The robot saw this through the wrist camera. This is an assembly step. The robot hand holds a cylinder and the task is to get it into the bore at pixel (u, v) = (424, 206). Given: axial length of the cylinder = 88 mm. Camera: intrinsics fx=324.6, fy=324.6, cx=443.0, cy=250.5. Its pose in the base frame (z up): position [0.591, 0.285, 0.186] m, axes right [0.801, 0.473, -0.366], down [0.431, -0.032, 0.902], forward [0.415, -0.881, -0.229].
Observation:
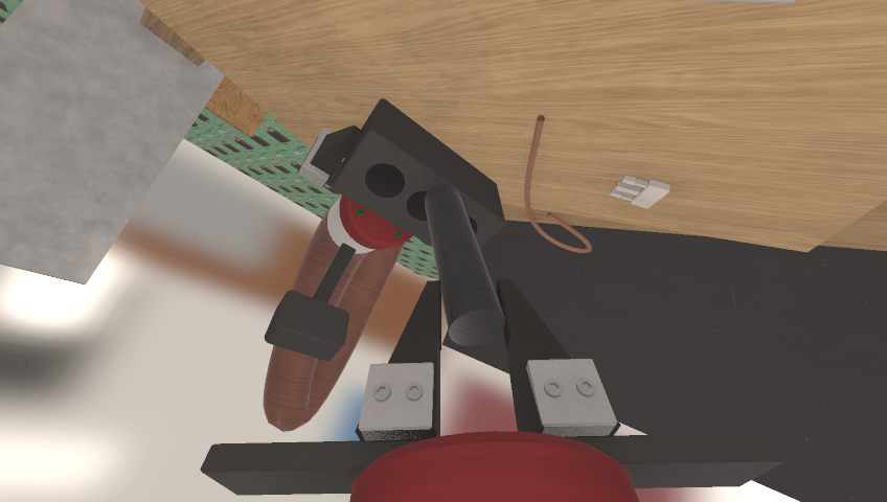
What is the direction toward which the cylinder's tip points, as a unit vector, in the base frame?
[-0.07, -0.72, -0.69]
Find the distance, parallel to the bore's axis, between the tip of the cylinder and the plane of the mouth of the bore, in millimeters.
2.3 mm
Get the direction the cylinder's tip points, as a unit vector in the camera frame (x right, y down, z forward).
[-0.14, -0.63, 0.77]
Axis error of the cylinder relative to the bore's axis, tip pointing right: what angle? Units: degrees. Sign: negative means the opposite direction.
-7
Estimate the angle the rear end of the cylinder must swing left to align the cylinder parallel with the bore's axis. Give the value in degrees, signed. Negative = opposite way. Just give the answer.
7
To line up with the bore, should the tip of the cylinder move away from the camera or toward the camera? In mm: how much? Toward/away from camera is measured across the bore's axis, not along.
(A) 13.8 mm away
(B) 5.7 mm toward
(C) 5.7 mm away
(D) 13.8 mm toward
C
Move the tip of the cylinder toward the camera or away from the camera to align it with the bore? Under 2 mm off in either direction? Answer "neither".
away
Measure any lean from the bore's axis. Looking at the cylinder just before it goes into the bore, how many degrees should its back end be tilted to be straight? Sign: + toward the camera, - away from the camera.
-4°
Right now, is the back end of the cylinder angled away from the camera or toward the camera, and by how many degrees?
Toward the camera, 4 degrees
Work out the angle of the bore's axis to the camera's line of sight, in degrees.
36°
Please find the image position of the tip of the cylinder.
(442, 201)
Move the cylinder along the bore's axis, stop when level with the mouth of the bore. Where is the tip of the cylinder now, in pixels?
(442, 198)
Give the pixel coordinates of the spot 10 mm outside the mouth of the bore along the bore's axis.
(424, 217)
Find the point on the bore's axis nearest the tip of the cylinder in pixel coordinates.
(424, 208)
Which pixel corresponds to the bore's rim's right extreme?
(443, 207)
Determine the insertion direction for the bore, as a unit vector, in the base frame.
[0.00, -0.62, -0.78]
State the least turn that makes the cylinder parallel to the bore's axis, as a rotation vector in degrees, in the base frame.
[8, -3, 2]
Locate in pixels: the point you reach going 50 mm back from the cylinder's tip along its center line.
(458, 259)
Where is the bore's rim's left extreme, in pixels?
(406, 205)
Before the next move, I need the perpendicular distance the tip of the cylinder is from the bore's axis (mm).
11.4 mm
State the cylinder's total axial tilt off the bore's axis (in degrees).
9°
